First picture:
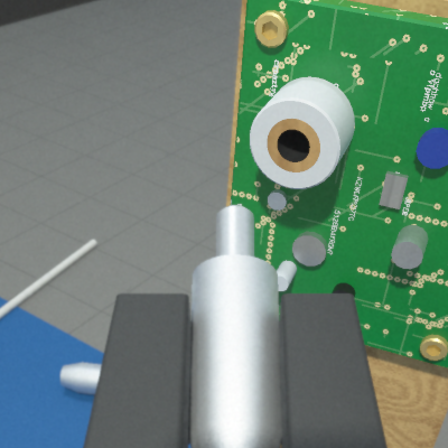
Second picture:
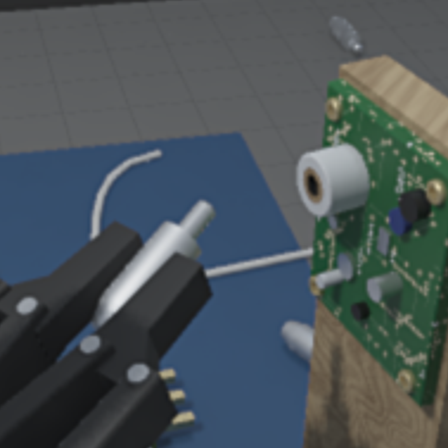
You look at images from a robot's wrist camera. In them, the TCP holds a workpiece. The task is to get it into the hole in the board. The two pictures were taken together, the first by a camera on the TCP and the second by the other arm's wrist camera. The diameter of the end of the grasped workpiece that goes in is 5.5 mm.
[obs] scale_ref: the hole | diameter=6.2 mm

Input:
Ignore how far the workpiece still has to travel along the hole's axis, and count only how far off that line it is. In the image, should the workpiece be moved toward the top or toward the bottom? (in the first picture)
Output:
Bottom
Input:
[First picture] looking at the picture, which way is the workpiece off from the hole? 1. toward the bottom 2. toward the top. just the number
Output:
2
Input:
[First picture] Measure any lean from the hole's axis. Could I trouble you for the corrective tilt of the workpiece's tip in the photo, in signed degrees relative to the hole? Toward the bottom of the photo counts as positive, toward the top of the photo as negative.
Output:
+27°
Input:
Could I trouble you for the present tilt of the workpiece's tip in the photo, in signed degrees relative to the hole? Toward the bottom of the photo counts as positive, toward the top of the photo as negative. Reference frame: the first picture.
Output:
-27°
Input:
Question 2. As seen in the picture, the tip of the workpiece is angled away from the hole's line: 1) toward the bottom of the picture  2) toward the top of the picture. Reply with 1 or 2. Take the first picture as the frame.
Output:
2
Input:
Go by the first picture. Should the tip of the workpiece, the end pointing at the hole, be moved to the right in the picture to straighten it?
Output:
Yes
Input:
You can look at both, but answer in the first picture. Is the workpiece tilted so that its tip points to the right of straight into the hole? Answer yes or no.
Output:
no
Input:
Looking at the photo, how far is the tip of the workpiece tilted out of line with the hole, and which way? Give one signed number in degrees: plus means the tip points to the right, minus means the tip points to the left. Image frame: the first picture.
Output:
-18°
